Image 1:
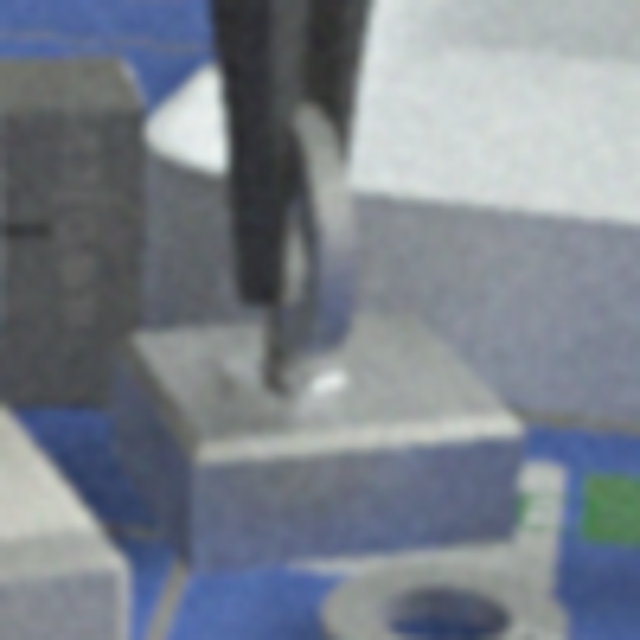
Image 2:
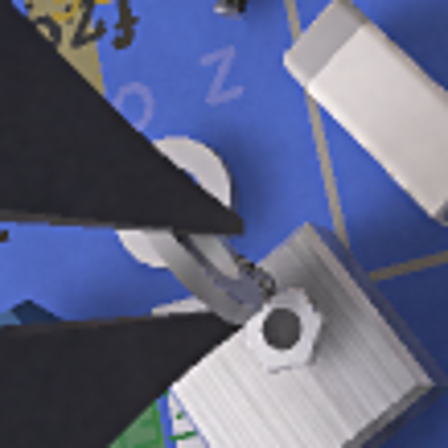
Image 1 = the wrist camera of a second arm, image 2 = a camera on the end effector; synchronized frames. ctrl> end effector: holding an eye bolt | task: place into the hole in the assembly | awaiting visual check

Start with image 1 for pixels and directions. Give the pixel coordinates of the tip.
(286, 383)
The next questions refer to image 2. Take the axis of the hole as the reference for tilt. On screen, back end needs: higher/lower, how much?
Lower, 11.4°
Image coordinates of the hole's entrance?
(281, 329)
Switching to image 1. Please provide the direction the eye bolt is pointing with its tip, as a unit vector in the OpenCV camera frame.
[-0.03, 0.66, 0.75]
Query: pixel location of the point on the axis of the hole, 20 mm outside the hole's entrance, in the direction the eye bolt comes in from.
(288, 184)
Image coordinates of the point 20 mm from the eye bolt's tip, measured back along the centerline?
(302, 218)
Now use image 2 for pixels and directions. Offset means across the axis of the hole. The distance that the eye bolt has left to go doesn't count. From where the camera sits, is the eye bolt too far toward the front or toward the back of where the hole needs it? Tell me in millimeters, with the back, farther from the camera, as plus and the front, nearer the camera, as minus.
+4.2 mm
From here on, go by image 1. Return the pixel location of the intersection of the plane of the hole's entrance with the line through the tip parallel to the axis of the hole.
(286, 392)
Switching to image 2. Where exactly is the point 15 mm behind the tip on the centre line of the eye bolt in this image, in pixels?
(211, 259)
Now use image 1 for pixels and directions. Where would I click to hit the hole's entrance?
(279, 367)
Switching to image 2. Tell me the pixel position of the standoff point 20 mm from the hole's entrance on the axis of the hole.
(228, 321)
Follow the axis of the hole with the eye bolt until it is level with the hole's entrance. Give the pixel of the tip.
(264, 290)
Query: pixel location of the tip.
(261, 290)
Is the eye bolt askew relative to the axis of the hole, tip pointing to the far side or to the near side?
near side
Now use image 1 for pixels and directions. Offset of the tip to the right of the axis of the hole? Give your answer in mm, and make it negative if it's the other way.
0.8
